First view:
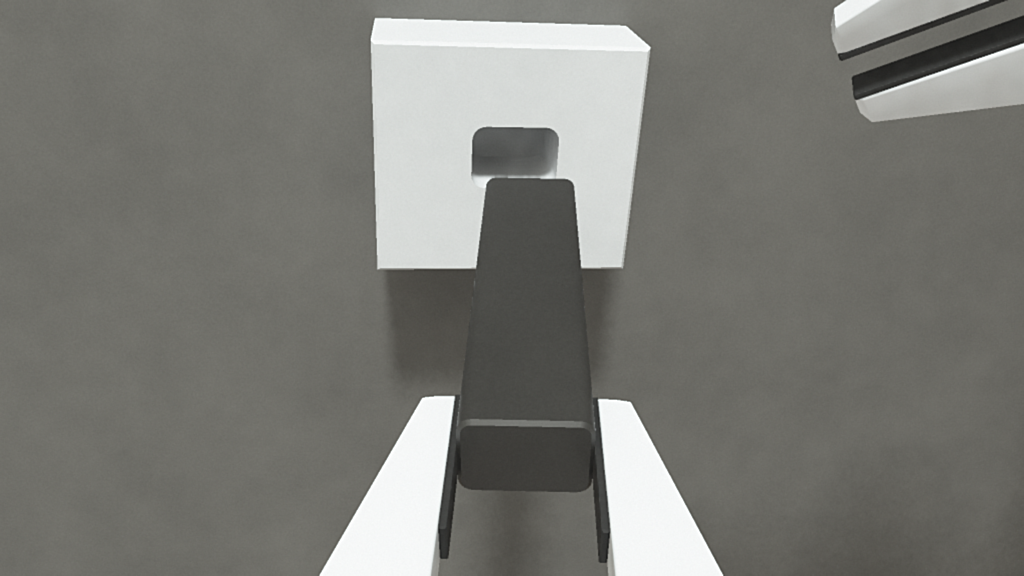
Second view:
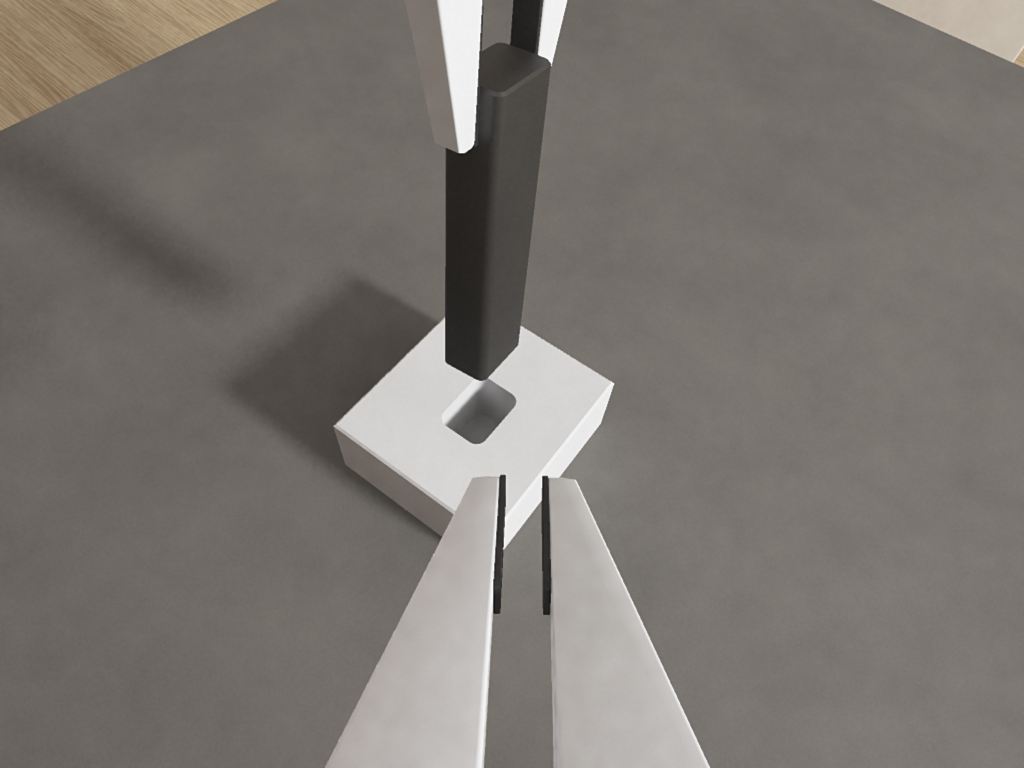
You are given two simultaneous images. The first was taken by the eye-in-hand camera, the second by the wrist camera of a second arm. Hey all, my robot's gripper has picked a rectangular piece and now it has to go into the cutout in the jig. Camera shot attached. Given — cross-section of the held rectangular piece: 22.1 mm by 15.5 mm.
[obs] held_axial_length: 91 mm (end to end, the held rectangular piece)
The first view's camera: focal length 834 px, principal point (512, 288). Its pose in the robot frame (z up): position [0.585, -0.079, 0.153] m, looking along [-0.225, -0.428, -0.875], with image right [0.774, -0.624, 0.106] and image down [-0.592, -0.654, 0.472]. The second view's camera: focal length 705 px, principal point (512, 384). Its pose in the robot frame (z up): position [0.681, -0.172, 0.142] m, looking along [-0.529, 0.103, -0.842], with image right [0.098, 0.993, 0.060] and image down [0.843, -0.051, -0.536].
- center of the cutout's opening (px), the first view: (514, 158)
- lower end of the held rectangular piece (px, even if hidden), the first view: (529, 205)
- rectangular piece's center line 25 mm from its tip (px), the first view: (528, 254)
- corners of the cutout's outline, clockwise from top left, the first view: (472, 126), (560, 127), (555, 188), (470, 187)
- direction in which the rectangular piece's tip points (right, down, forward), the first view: [0.03, -0.53, 0.85]
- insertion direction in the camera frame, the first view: [-0.11, -0.47, 0.88]
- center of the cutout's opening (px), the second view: (479, 409)
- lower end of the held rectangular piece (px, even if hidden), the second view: (482, 352)
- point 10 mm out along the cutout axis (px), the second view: (480, 394)
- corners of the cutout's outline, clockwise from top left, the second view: (480, 373), (520, 399), (478, 448), (436, 419)
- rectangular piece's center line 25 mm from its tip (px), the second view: (485, 293)
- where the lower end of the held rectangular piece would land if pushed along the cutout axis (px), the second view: (479, 409)
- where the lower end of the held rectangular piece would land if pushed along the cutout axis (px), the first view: (514, 157)
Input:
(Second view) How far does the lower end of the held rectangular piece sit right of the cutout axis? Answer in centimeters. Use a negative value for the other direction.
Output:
0.01
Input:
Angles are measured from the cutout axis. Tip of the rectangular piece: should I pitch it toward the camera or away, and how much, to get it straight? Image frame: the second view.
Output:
Away, 8°
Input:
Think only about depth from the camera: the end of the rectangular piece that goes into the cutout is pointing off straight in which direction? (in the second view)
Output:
Toward the camera
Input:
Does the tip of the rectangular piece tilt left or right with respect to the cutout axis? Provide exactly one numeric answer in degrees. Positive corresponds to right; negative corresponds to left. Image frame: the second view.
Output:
-1
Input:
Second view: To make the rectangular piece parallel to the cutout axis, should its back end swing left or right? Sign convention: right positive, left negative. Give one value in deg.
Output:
-1
